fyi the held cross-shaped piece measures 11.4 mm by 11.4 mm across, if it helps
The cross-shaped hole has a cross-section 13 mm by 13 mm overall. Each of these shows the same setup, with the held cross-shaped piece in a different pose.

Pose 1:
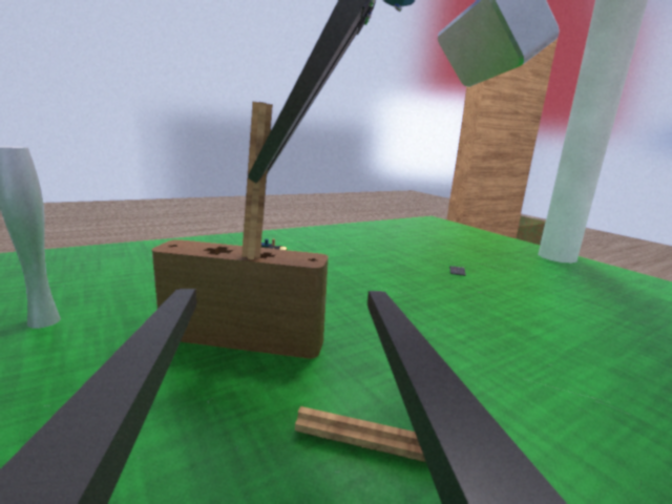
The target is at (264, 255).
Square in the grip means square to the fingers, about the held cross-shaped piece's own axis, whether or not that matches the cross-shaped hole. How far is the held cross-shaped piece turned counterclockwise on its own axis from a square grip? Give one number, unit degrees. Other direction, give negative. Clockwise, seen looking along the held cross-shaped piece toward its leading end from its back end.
11
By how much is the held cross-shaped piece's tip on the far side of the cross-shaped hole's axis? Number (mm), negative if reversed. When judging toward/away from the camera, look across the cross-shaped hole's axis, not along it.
-4
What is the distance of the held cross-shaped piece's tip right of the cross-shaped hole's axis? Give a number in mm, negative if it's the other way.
-9

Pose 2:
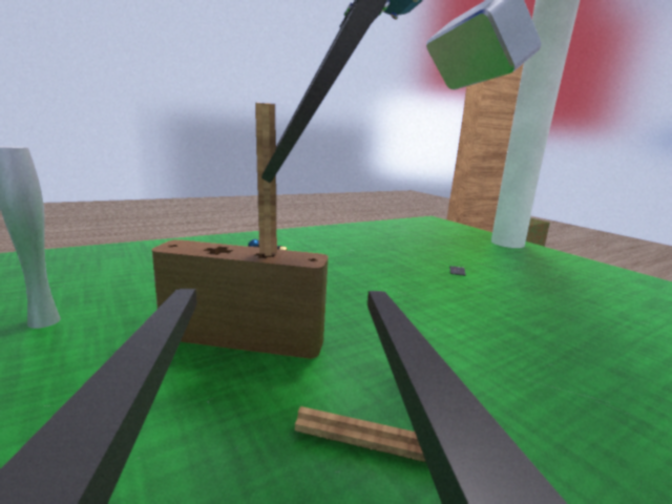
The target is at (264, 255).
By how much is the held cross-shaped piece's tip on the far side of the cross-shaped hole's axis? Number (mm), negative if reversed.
4
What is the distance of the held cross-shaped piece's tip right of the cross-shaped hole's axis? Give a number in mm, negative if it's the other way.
2

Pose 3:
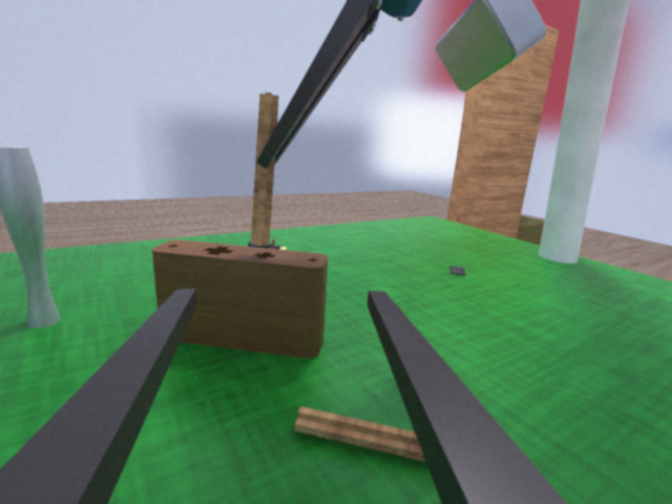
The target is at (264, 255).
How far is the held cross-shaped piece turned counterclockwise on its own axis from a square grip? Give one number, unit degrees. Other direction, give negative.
4
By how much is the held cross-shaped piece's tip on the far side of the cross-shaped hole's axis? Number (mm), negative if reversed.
-3
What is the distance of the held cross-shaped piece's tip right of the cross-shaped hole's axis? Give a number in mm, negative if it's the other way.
-3

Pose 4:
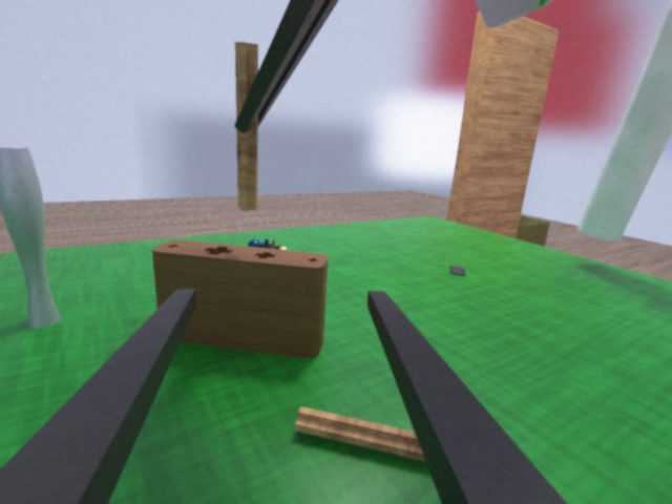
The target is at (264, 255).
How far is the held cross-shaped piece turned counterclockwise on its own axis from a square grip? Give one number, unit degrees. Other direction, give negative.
0
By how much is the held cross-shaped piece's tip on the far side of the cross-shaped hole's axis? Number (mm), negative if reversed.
4
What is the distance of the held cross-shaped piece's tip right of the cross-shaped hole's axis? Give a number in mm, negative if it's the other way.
-11

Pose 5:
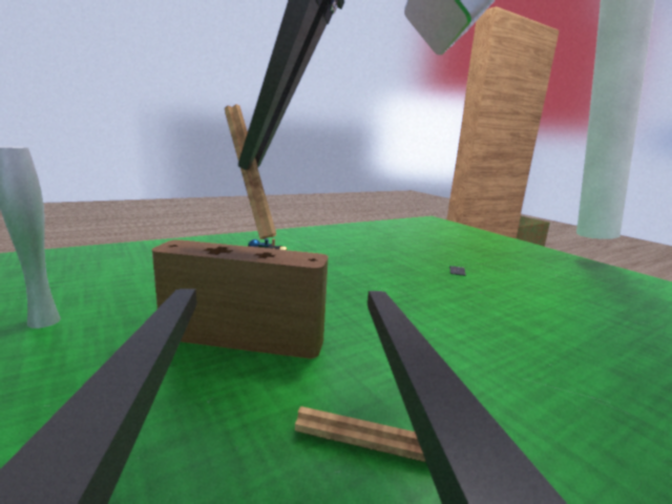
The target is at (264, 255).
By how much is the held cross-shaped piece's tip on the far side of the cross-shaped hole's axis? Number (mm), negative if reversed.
2
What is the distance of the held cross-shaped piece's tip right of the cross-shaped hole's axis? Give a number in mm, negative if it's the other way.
2

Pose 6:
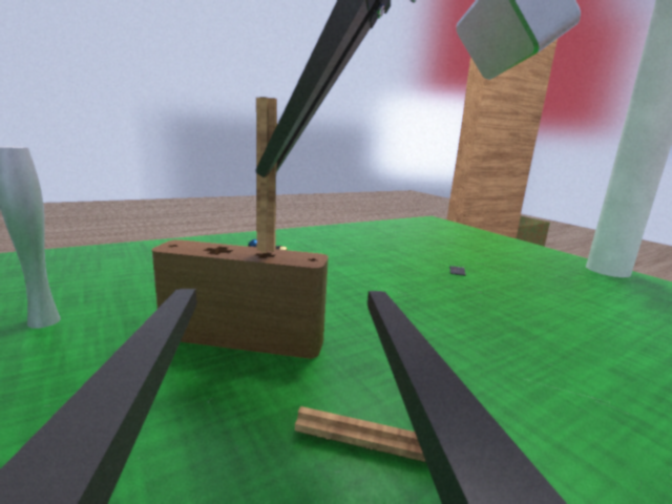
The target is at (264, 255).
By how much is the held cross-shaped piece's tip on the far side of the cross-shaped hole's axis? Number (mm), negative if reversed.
0
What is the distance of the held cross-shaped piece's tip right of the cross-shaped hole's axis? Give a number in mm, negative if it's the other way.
1

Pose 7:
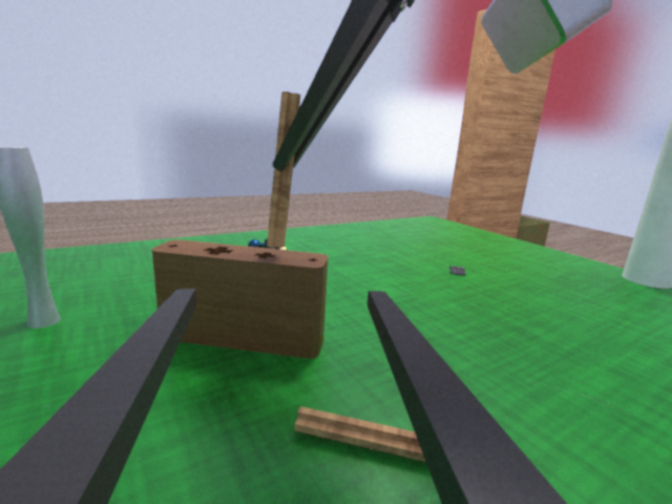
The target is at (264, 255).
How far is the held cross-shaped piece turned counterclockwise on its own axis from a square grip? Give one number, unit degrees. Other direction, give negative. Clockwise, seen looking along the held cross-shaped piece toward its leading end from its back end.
-19
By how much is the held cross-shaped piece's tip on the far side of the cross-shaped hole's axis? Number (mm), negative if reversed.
-2
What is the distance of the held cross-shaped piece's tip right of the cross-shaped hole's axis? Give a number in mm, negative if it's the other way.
7

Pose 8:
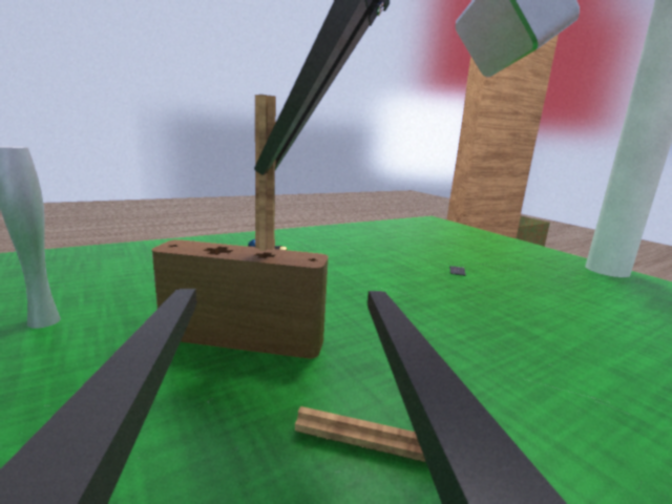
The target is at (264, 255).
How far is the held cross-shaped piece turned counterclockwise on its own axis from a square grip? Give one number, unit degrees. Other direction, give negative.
0
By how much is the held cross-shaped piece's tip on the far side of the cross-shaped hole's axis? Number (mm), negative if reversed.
0
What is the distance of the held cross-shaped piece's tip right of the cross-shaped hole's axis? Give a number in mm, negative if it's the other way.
0
